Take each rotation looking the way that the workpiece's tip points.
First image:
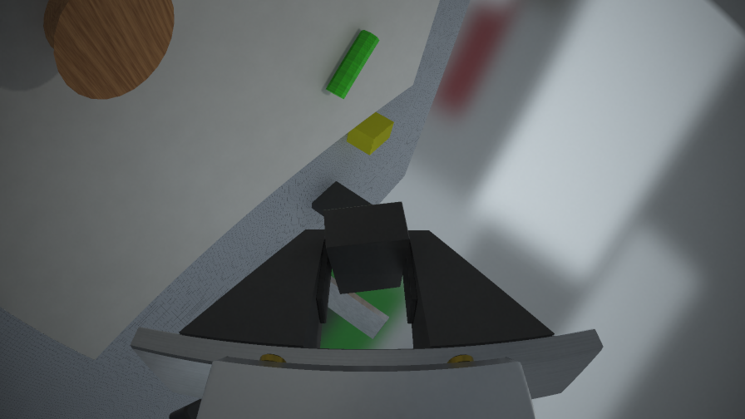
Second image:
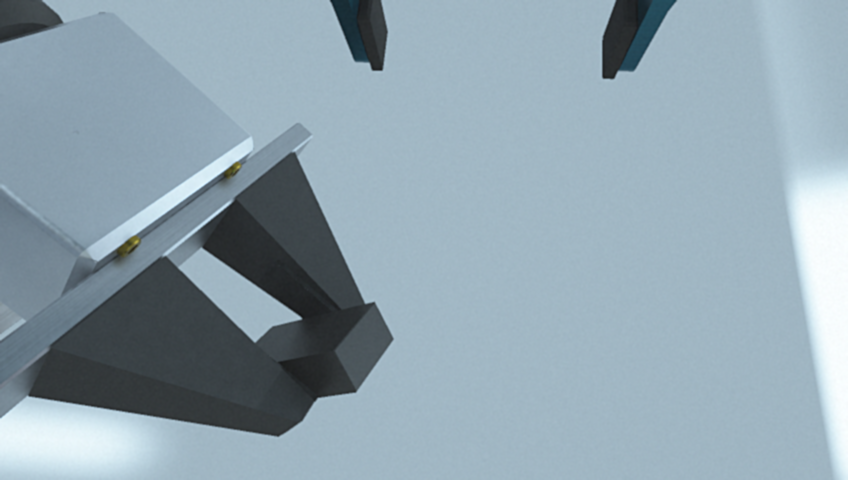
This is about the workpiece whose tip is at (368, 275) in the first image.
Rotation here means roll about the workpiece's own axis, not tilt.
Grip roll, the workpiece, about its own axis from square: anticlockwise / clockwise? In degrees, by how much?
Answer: Anticlockwise, 7°
